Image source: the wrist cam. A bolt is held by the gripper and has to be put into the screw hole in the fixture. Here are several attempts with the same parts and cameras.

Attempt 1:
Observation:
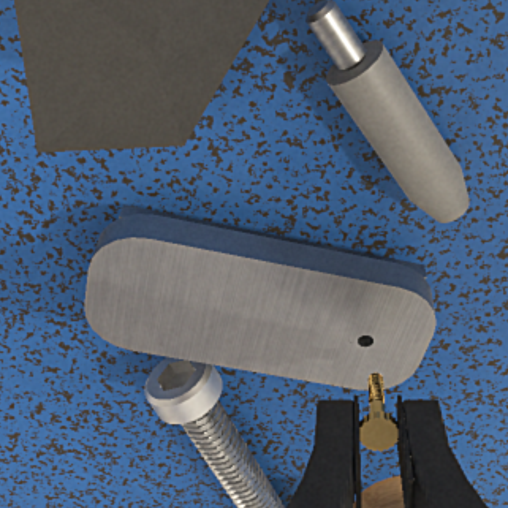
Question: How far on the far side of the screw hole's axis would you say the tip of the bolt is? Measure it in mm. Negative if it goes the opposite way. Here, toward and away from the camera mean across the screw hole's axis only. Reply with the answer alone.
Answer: 2.5

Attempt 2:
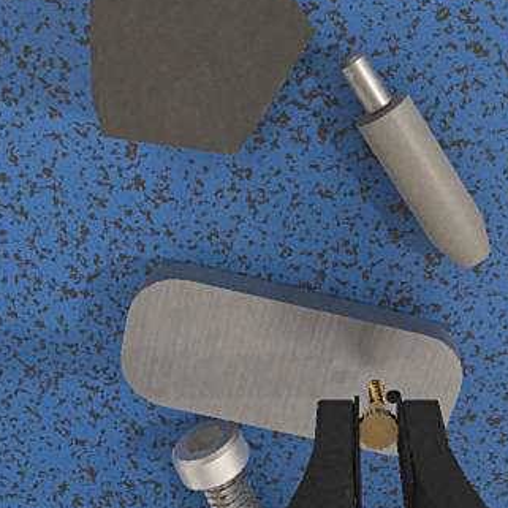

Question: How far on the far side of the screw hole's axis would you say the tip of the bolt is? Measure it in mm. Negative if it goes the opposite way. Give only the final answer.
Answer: -5.8

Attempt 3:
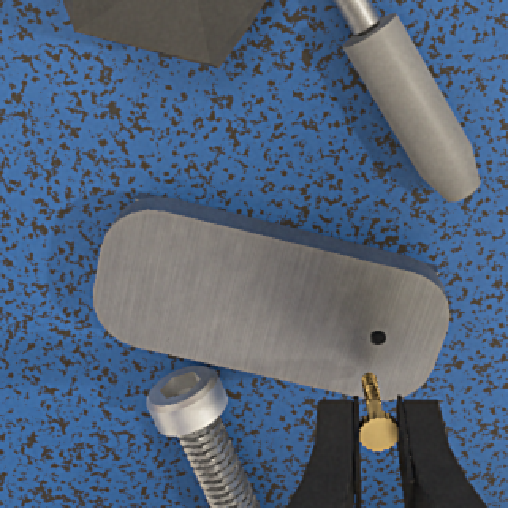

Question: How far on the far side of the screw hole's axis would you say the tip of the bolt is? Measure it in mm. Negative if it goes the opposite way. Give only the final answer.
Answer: 6.8
